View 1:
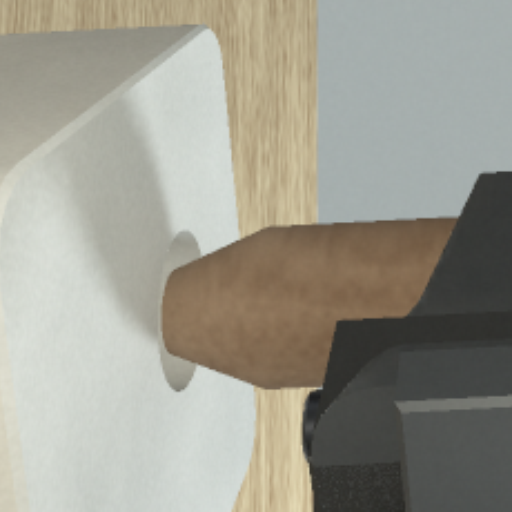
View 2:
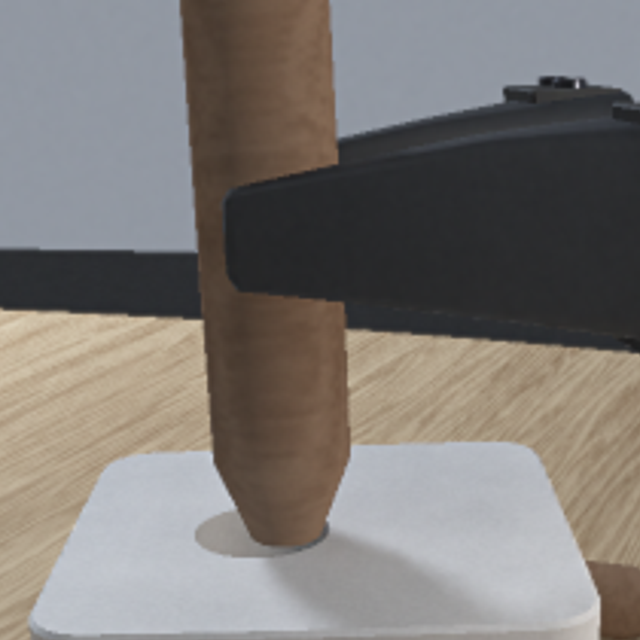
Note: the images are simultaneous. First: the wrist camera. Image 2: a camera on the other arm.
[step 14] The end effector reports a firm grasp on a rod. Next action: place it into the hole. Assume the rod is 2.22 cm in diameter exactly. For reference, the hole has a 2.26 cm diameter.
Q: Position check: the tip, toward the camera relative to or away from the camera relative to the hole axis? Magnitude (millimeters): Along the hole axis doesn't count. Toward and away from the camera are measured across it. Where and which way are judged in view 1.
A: Toward, 4.4 mm

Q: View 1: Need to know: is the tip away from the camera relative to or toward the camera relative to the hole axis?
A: Toward

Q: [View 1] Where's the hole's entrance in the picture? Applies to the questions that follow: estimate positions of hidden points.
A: (183, 309)

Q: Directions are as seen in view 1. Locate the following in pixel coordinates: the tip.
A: (174, 311)

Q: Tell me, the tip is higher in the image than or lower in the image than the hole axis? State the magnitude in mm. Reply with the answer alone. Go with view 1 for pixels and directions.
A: Lower, 0.3 mm

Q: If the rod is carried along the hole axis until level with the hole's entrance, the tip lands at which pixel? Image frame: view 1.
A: (173, 311)

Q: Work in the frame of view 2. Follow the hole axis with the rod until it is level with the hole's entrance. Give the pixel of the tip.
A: (286, 533)

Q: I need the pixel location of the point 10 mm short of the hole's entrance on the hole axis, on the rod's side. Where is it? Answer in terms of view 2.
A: (258, 474)

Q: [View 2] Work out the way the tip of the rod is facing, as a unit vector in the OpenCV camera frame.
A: [0.06, 0.93, 0.37]

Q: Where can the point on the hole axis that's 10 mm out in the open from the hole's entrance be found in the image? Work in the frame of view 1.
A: (251, 305)

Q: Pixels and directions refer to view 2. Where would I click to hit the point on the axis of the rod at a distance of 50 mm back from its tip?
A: (268, 230)

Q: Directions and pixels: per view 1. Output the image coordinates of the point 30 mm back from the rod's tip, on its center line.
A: (385, 300)

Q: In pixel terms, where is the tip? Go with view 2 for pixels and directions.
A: (286, 533)

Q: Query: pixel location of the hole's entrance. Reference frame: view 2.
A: (262, 530)
